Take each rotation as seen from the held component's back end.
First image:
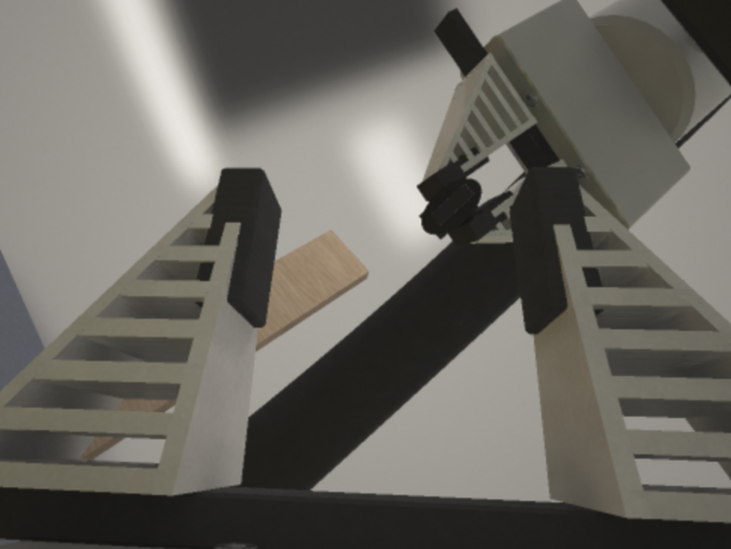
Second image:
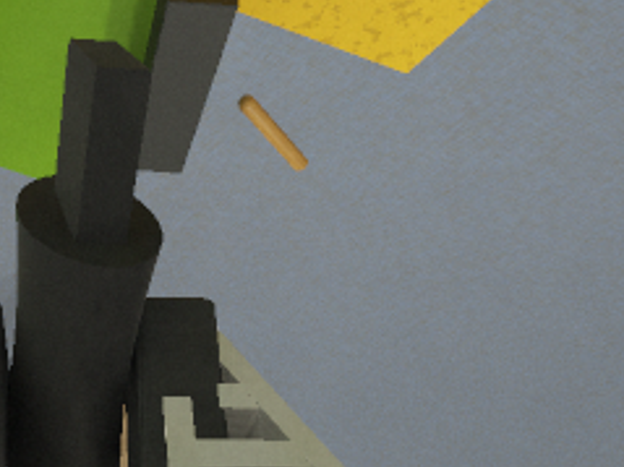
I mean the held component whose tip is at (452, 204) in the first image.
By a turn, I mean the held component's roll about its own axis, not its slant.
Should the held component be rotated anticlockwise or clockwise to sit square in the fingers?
Anticlockwise
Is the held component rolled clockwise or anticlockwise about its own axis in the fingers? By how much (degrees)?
9° clockwise
